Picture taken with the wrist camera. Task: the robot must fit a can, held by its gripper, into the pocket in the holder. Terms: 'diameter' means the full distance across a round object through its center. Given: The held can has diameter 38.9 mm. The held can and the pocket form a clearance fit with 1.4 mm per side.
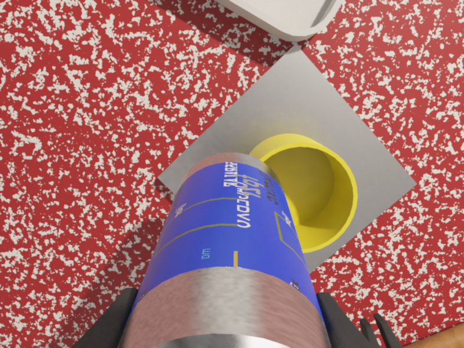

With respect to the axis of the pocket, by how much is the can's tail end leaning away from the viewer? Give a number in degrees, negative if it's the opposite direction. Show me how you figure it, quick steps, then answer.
Leading end at (230, 201)
50 mm back along its center line: (227, 291)
If it were straight, that would be at (230, 264)
The difference has a component of 26.6 px away from the viewer
At about 3.98 px/mm, that's 26.6 / 3.98 = 6.7 mm
Its tail end leans asin(6.7 / 50) = 8° that way, so its leading end points toward the viewer
Final answer: 8
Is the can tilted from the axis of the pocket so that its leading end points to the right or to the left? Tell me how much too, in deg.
3 degrees right
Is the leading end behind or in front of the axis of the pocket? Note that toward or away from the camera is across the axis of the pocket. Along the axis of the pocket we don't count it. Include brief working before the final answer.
Leading end at (230, 201), pocket at (299, 199)
Gap along the axis ≈ 9.0 mm
Pushed straight in, it lands at (230, 194)
Its miss has a component of 25.4 px toward the viewer
Scale that way ≈ 2.47 px/mm
Offset = 25.4 / 2.47 = 10.3 mm
Final answer: in front
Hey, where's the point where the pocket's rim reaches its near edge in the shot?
(284, 149)
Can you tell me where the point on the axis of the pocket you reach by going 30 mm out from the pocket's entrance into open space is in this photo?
(317, 227)
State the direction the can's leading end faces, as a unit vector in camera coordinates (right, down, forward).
[0.01, -0.35, 0.94]
